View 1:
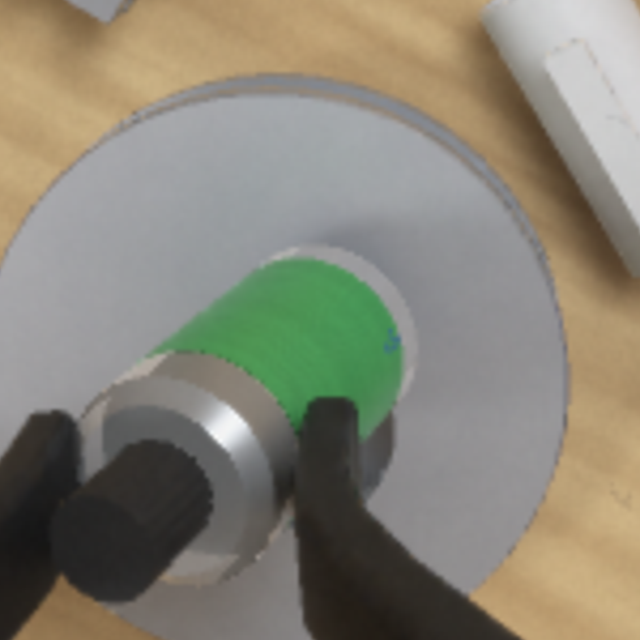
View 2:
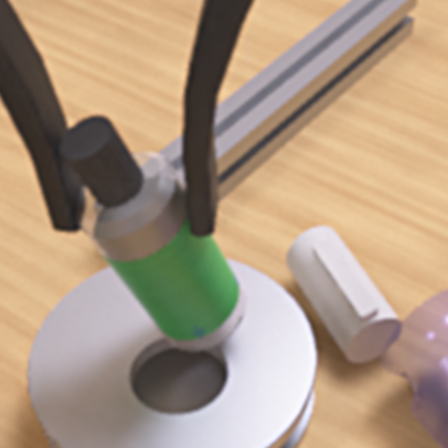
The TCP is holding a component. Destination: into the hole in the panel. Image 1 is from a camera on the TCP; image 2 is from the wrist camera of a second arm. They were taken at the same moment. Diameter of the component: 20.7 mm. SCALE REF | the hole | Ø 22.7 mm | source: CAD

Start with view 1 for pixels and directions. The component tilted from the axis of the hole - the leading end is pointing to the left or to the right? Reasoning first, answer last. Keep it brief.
Leading end at [332, 331]
50 mm back along its center line: [121, 530]
If it were straight, that would be at [294, 484]
The difference has a component of 158.8 px to the left
At about 11.74 px/mm, that's 158.8 / 11.74 = 13.5 mm
Its back end leans asin(13.5 / 50) = 16° that way, so its leading end points to the right
=> Right

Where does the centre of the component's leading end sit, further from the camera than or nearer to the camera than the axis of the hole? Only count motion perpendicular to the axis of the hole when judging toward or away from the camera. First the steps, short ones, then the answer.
View 1: leading end at [332, 331], hole at [293, 432]
View 2: leading end at [207, 317], hole at [179, 373]
Let g be the gap along the axis, d the offset away from view 1's camera, and s the offset to the right in view 1
s ≈ 1.4 mm
In view 1 it looks -11.5 mm out along the axis: 0.31 g + 0.95 d - 0.01 s = -11.5
In view 2 it looks 11.7 mm out along the axis: 0.61 g - 0.68 d - 0.42 s = 11.7
Solving: g = 4.9 mm, d = -13.7 mm
=> Nearer

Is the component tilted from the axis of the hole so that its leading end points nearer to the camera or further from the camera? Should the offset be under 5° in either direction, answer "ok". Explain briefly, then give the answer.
Leading end at [332, 331]
50 mm back along its center line: [121, 530]
If it were straight, that would be at [294, 484]
The difference has a component of 99.1 px further from the camera
At about 11.02 px/mm, that's 99.1 / 11.02 = 9.0 mm
Its back end leans asin(9.0 / 50) = 10° that way, so its leading end points nearer to the camera
=> Nearer

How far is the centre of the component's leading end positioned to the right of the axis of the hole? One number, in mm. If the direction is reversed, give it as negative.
1.4
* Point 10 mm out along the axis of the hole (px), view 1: [285, 460]
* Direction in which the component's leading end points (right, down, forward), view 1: [0.27, -0.42, 0.86]
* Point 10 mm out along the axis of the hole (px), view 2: [174, 345]
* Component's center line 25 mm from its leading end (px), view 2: [159, 246]
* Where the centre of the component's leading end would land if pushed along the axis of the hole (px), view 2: [208, 331]
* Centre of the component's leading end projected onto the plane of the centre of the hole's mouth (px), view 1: [335, 319]

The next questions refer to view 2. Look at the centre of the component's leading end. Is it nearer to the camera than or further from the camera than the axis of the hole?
Further
